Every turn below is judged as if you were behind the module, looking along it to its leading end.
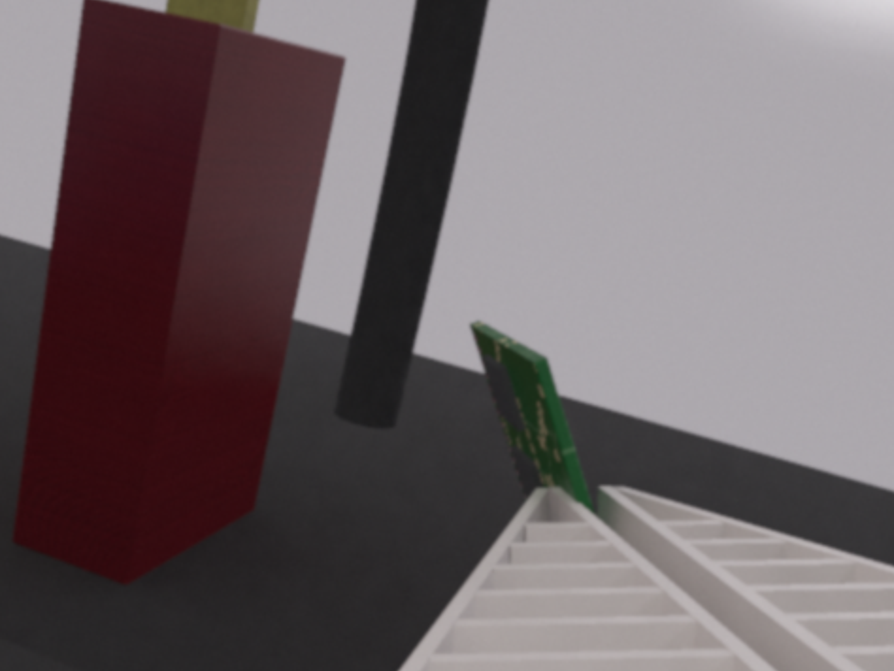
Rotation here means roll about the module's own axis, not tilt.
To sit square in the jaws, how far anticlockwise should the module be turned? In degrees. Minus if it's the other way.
-19
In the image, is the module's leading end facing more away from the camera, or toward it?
away
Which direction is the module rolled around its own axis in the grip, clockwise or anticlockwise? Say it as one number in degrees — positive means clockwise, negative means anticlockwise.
-19
